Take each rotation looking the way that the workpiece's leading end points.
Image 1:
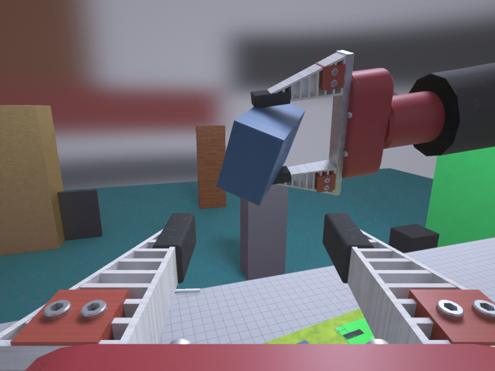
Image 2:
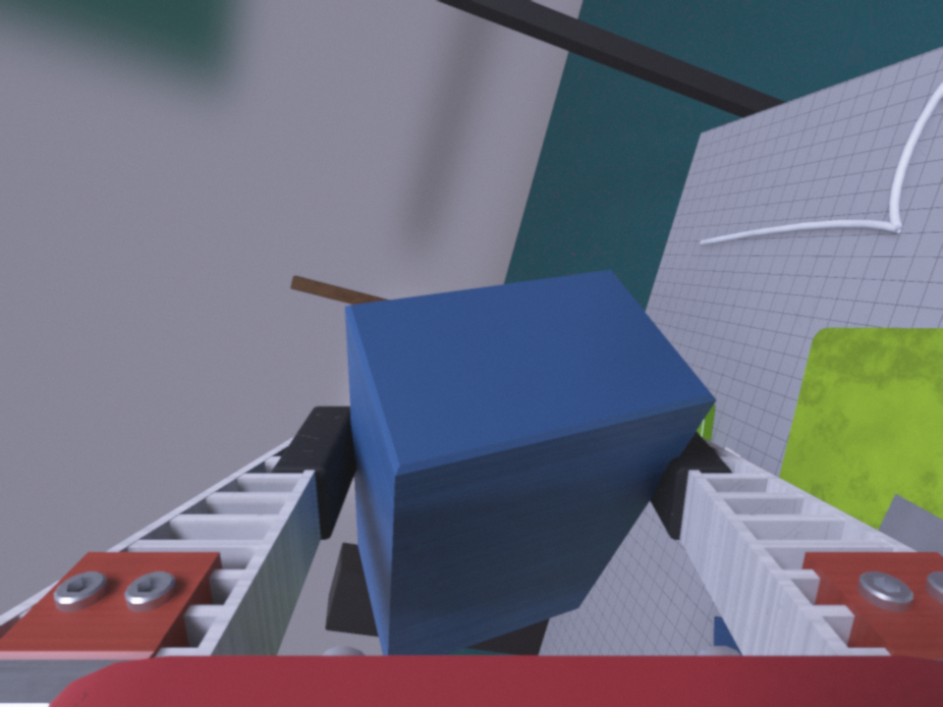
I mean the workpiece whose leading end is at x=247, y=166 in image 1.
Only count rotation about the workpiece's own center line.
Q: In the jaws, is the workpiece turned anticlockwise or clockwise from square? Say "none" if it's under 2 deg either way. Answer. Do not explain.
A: anticlockwise
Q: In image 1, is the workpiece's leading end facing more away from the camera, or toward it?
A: toward
